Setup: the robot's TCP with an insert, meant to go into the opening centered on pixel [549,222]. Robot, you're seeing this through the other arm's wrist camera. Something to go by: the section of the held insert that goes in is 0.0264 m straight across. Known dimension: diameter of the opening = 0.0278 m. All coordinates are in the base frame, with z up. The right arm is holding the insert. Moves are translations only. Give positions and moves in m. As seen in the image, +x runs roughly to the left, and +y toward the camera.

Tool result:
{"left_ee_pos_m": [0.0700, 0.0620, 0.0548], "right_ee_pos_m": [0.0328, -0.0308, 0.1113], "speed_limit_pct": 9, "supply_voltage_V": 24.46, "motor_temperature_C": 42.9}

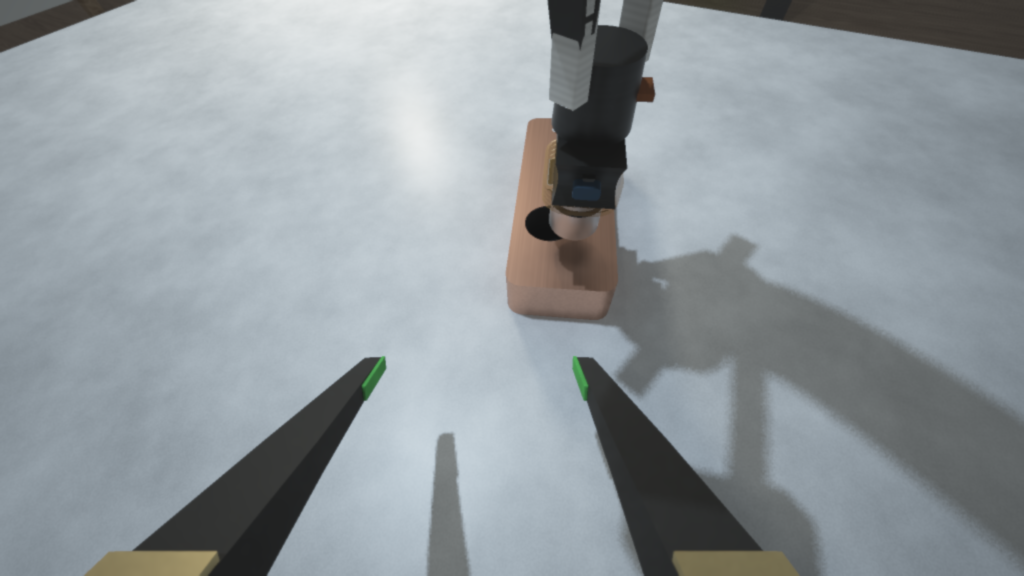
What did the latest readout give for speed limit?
9%

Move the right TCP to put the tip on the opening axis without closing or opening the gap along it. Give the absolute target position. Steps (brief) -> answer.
Now at [0.0328, -0.0308, 0.1113]
Move by [0.0130, -0.0106, 0.0000]
x: 0.0328 + 0.0130 = 0.0458
y: -0.0308 - 0.0106 = -0.0414
z: 0.1113 + 0.0000 = 0.1113
So: [0.0458, -0.0414, 0.1113]
